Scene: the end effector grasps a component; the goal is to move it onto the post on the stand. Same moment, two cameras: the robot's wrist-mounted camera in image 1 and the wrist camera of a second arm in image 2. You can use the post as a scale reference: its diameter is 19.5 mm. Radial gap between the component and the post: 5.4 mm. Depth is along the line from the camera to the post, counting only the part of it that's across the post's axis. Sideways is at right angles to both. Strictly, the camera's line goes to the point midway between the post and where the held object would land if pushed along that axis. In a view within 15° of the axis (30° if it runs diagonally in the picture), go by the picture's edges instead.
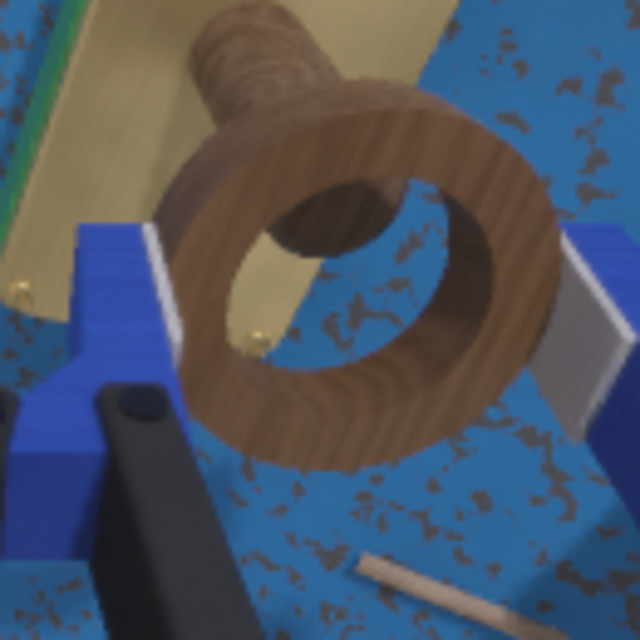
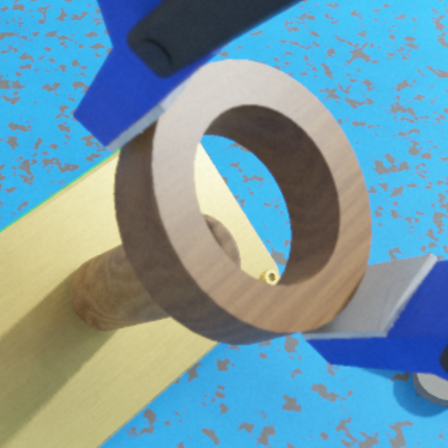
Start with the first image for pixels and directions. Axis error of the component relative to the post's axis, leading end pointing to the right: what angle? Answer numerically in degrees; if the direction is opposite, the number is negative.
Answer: -6
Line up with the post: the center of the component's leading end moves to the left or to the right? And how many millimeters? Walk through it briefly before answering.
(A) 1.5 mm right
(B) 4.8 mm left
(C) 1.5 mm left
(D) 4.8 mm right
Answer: Leading end at (324, 260), post at (338, 204)
Gap along the axis ≈ 14.8 mm
Pushed straight on, it lands at (292, 201)
Its miss has a component of 38.7 px to the left
Scale that way ≈ 7.98 px/mm
Offset = 38.7 / 7.98 = 4.8 mm
Final answer: D
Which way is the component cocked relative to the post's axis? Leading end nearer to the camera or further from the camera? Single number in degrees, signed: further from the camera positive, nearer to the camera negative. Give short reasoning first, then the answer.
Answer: If it were straight, the component would be seen about 37° from end-on
It's seen about 31° from end-on
Its back end leans 37 - 31 = 6° nearer to the camera, so its leading end points further from the camera
Final answer: 6
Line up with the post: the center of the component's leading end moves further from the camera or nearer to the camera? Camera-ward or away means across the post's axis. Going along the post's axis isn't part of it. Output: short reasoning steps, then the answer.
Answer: The first image: leading end at (324, 260), post at (338, 204)
The second image: leading end at (225, 217), post at (204, 258)
Let g be the gap along the axis, d the offset away from the first image's camera, and s the offset to the right in the first image
s ≈ -4.8 mm
In the first image it looks 5.1 mm out along the axis: 0.57 g + 0.82 d + 0.02 s = 5.1
In the second image it looks 5.6 mm out along the axis: 0.54 g - 0.34 d + 0.77 s = 5.6
Solving: g = 14.7 mm, d = -3.9 mm
Final answer: further
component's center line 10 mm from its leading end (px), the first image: (354, 296)
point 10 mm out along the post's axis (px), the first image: (362, 243)
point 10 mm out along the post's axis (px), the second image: (233, 249)
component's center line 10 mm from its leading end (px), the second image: (263, 198)
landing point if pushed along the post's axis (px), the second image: (183, 235)
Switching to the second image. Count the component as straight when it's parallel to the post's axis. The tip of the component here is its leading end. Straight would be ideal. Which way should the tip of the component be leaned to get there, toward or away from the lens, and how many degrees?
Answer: Away from the lens, 8°
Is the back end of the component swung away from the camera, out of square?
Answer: Yes
